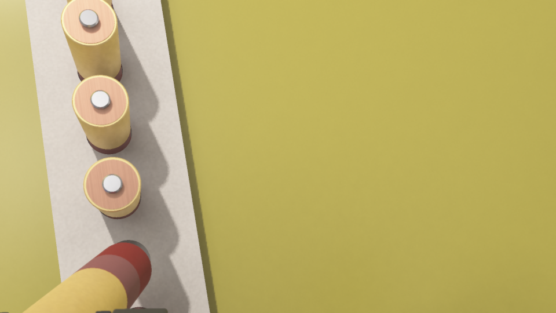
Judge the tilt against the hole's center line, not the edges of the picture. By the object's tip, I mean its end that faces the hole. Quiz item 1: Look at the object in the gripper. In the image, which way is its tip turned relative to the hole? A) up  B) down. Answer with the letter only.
A
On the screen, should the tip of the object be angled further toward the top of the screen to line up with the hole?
No
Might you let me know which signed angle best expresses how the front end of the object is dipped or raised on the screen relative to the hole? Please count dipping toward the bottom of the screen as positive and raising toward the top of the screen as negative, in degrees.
-12°
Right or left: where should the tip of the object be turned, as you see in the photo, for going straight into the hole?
left
